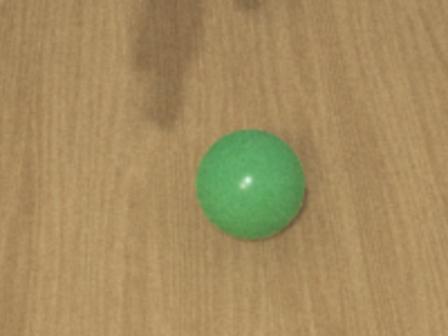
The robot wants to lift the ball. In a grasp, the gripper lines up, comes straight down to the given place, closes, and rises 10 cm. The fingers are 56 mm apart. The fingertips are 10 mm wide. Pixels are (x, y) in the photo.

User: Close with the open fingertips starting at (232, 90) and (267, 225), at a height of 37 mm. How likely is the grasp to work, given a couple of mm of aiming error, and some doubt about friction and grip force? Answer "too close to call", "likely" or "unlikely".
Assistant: unlikely
